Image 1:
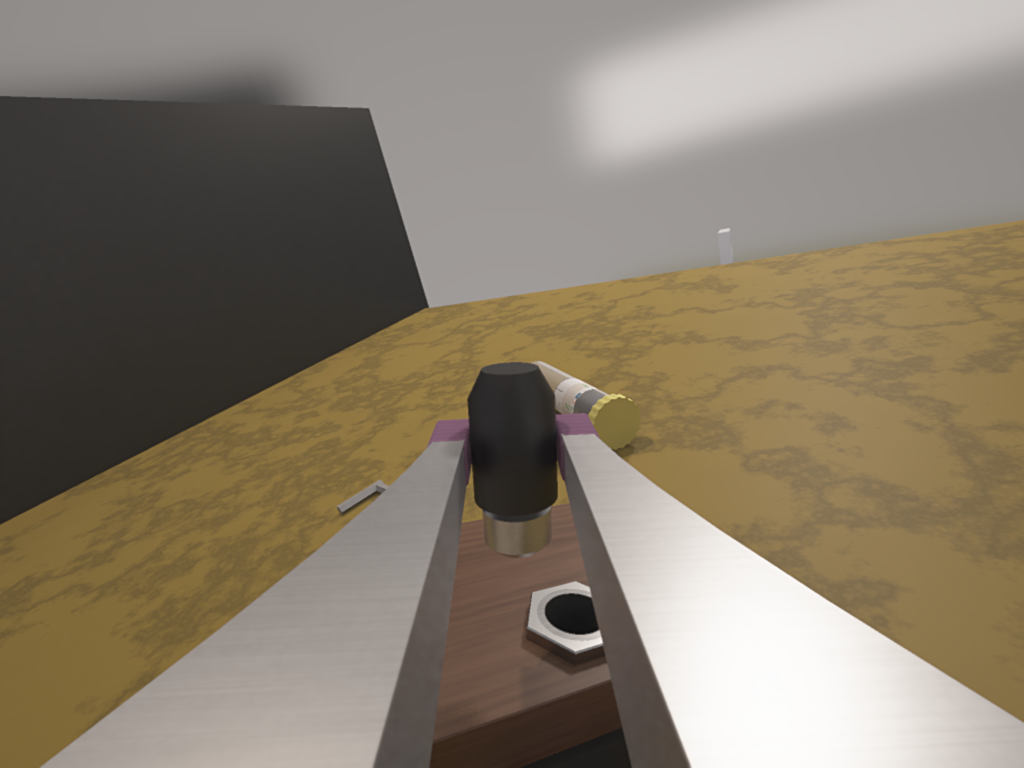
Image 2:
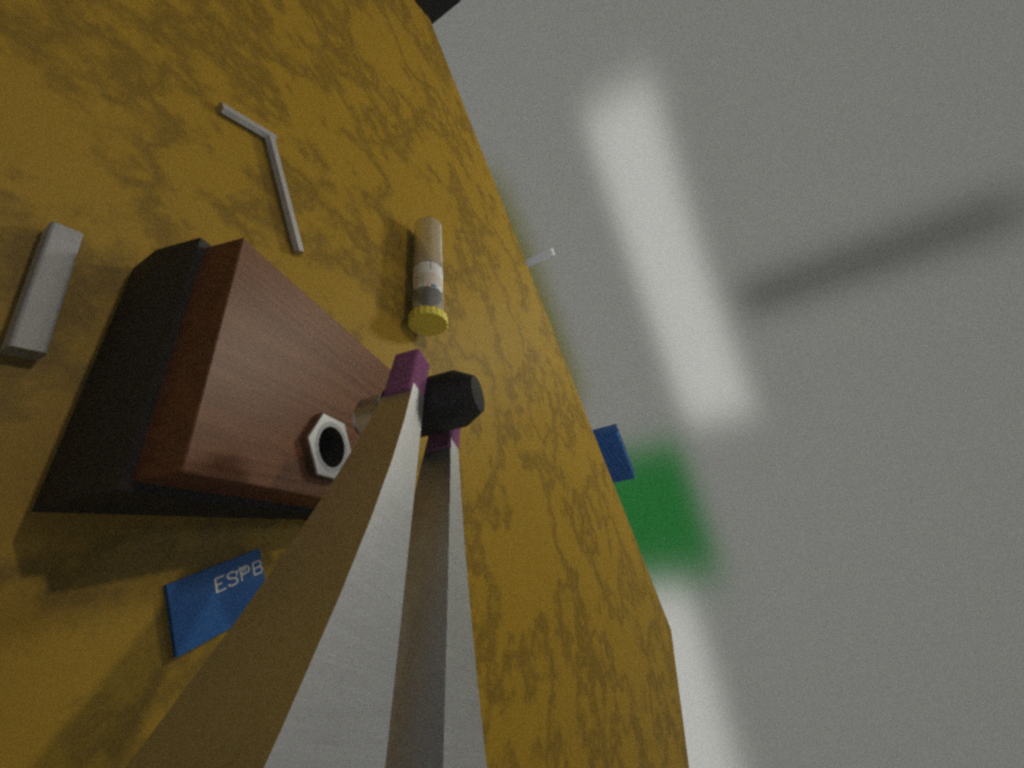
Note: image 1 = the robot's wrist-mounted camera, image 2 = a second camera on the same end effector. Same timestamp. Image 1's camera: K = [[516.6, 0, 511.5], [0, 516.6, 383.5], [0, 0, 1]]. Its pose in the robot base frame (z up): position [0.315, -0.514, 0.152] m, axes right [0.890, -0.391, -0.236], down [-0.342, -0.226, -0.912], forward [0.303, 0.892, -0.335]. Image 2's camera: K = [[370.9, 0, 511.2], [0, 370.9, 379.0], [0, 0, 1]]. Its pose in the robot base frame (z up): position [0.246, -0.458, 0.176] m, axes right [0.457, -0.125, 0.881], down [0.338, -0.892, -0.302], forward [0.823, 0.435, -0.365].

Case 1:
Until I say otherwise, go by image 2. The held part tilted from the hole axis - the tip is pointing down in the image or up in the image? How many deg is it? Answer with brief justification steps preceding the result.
Tip at (362, 422)
30 mm back along its center line: (434, 404)
If it were straight, that would be at (436, 408)
The difference has a component of 3.7 px up in the image
At about 2.68 px/mm, that's 3.7 / 2.68 = 1.4 mm
Its rear end leans asin(1.4 / 30) = 3° that way, so its tip points down in the image
Final answer: down, 3°
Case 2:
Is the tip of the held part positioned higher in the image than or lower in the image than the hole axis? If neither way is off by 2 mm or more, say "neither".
higher
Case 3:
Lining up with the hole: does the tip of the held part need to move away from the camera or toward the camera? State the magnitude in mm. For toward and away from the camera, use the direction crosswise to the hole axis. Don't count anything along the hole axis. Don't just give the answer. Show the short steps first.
Image 2: tip at (362, 422), hole at (332, 446)
Image 1: tip at (518, 544), hole at (575, 613)
Let g be the gap along the axis, d the offset away from image 2's camera, and s the offset downward in image 2
s ≈ -7.3 mm
In image 2 it looks 11.7 mm out along the axis: 0.83 g + 0.56 d + 0.01 s = 11.7
In image 1 it looks -15.7 mm across the axis (right is positive): 0.58 d + 0.81 s = -15.7
Solving: g = 25.6 mm, d = -16.9 mm
Final answer: away, 16.9 mm
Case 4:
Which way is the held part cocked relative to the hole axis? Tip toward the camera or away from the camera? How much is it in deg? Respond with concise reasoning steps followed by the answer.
If it were straight, the held part would be seen about 60° from end-on
It's seen about 58° from end-on
Its rear end leans 60 - 58 = 2° toward the camera, so its tip points away from the camera
Final answer: away, 2°
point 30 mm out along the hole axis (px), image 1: (581, 517)
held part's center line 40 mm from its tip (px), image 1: (511, 397)
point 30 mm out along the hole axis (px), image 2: (396, 434)
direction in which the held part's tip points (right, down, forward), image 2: [-0.96, 0.24, 0.17]
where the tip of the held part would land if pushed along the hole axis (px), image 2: (303, 434)
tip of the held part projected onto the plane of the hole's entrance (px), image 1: (516, 628)
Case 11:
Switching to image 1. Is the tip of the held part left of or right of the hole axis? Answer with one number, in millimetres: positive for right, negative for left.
-16.3
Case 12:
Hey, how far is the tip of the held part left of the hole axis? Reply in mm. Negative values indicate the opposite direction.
16.3
